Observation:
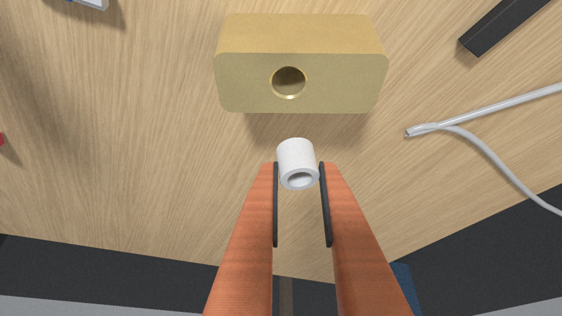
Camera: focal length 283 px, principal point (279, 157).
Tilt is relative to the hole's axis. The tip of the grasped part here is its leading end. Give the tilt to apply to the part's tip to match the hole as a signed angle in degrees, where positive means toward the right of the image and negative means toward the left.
+6°
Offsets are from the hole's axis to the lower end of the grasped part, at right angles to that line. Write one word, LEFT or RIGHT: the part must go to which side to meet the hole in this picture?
LEFT
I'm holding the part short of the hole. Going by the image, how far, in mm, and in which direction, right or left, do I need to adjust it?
1.6 mm, left
